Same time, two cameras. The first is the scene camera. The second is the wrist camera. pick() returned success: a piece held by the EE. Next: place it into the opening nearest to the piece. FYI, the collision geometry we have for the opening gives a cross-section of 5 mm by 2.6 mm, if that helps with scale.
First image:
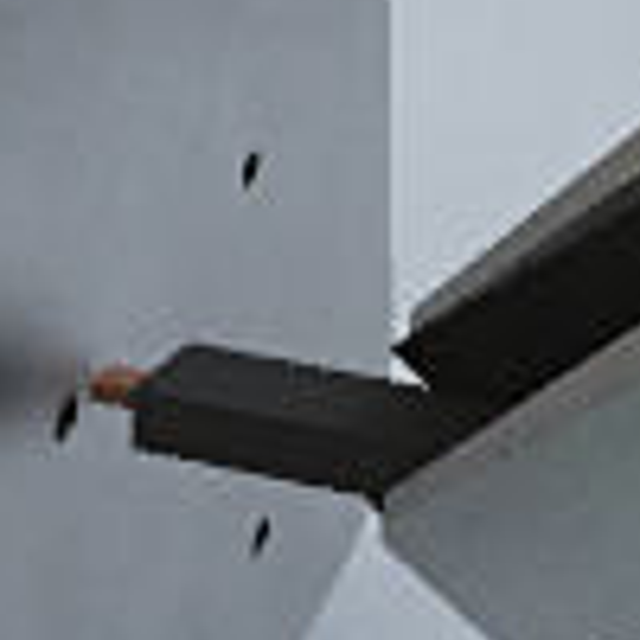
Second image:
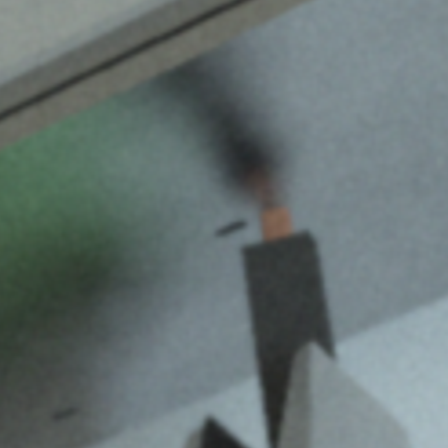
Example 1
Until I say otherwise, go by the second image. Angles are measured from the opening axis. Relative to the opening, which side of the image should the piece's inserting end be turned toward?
Left
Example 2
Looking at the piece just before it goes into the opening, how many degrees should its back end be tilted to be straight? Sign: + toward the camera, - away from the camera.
+2°
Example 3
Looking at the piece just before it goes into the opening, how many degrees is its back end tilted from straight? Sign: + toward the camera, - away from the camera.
-2°
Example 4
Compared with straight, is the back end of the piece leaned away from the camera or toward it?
Away from the camera
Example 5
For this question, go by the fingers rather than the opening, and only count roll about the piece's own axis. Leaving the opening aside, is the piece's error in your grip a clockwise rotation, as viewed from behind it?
Yes
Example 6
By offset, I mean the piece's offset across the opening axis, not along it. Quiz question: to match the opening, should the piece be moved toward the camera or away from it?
Away from it
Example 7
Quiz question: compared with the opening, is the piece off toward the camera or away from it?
Toward it
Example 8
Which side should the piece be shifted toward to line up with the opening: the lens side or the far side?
the far side
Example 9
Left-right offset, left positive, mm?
-6.5 mm
